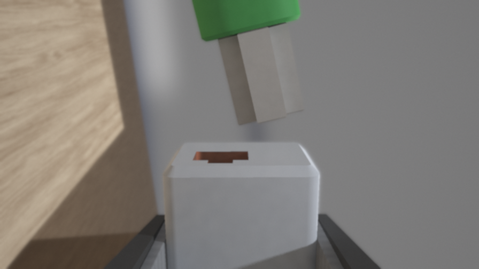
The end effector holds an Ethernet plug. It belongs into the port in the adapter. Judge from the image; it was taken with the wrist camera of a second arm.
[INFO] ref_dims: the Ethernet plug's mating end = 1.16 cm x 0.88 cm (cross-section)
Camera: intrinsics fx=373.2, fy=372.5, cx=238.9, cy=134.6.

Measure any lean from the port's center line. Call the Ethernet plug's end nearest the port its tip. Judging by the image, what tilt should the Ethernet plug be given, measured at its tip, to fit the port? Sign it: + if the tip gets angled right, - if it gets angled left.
-13°

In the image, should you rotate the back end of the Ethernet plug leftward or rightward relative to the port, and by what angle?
Rightward, 13°

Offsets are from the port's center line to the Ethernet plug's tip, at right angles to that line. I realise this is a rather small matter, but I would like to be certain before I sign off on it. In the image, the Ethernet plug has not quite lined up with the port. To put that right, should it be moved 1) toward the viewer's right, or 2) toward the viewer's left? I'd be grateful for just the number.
2

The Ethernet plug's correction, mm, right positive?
-10 mm

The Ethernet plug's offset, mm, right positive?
10 mm

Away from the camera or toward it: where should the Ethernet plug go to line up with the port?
Away from it

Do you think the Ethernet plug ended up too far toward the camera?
Yes
